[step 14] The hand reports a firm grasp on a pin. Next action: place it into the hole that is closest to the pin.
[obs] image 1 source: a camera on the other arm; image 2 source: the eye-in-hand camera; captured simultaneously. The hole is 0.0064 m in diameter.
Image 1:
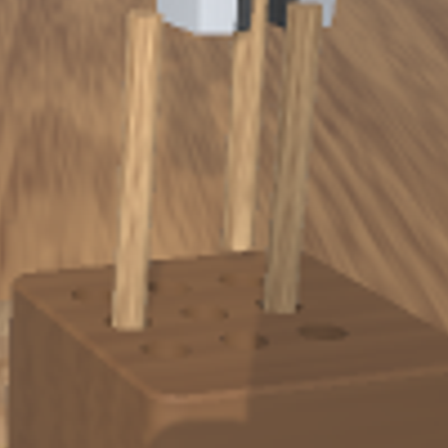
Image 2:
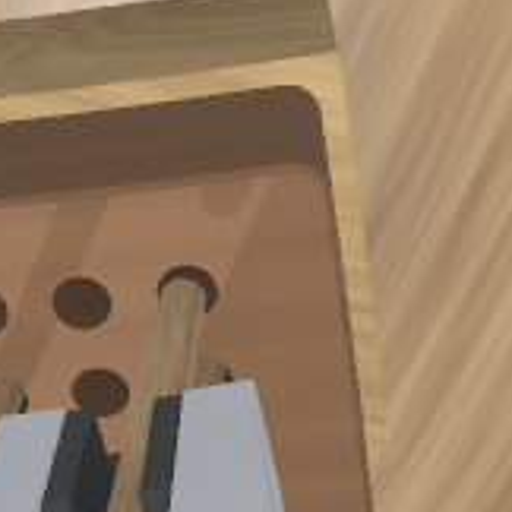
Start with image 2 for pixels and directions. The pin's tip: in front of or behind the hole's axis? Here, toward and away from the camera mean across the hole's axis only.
In front
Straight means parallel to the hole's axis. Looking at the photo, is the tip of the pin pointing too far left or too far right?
It's pointing too far right.
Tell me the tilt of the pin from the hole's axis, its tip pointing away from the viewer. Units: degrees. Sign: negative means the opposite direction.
-1
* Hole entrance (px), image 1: [240, 280]
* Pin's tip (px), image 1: [238, 245]
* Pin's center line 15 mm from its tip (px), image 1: [243, 141]
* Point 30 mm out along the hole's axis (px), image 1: [257, 70]
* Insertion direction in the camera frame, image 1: [-0.01, 0.93, 0.37]
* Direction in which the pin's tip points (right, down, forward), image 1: [0.02, 0.92, 0.38]
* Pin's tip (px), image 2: [183, 298]
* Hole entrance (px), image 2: [187, 292]
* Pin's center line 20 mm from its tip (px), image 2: [162, 398]
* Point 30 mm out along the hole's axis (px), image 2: [165, 444]
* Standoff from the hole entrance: 4.7 mm
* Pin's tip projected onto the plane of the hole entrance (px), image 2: [185, 278]
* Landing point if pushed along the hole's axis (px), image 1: [235, 277]
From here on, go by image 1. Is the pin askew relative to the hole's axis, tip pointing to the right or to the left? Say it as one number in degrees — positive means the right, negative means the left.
1
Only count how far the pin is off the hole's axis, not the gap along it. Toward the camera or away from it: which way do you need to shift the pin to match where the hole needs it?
Toward
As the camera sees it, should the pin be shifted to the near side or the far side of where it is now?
the near side
